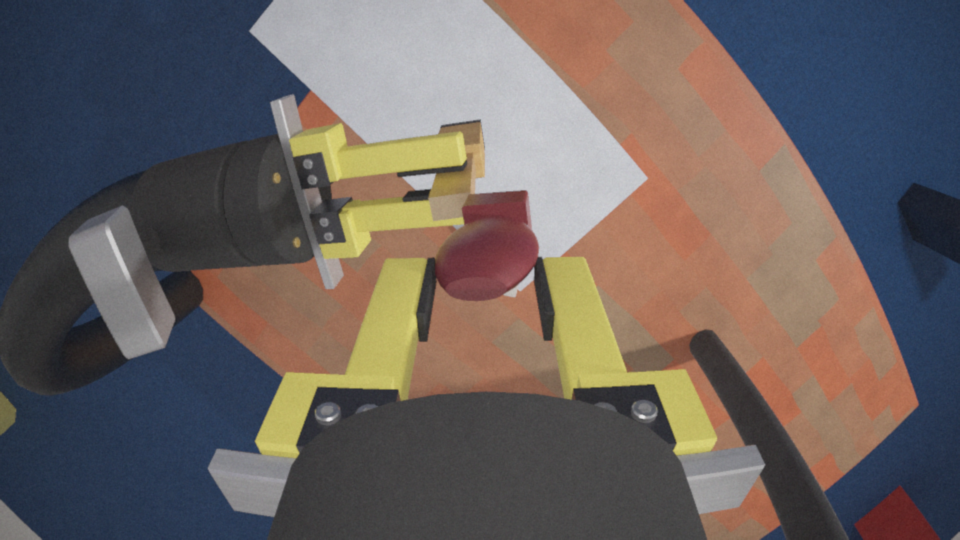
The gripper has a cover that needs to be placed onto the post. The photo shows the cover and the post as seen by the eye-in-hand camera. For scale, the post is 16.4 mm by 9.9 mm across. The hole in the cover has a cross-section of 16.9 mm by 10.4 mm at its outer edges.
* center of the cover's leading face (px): (500, 212)
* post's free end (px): (451, 206)
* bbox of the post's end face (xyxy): [428, 192, 474, 221]
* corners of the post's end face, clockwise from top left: (428, 198), (470, 192), (474, 215), (433, 221)
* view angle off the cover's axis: 23.9 deg
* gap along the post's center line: 2 mm
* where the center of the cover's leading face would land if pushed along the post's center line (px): (500, 210)
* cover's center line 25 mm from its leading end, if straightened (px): (502, 240)
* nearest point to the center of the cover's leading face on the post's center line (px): (451, 208)

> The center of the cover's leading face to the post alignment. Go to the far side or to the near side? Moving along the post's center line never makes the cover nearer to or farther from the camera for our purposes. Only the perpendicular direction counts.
near side

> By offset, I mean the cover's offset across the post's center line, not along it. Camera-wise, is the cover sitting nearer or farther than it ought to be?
farther

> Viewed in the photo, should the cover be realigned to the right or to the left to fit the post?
Left

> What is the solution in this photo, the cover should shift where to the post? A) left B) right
A

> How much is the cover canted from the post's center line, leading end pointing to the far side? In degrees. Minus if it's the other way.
-1.0

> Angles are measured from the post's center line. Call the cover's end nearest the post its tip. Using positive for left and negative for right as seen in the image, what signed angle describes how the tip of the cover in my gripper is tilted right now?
-8.8°

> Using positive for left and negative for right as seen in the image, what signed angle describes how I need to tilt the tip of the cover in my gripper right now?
8.8°

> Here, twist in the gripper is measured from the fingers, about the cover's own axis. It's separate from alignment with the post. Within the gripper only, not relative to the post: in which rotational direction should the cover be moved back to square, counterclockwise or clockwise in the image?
Clockwise
